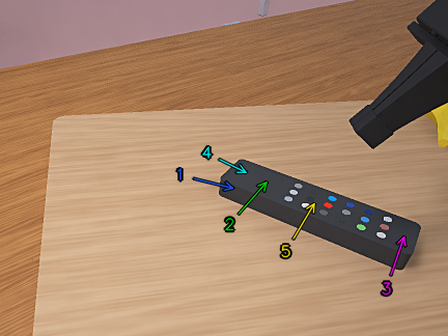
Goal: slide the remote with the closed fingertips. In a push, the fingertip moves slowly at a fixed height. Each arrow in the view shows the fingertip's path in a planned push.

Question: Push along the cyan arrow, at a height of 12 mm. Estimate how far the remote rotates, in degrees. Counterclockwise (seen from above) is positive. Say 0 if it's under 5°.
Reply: 0
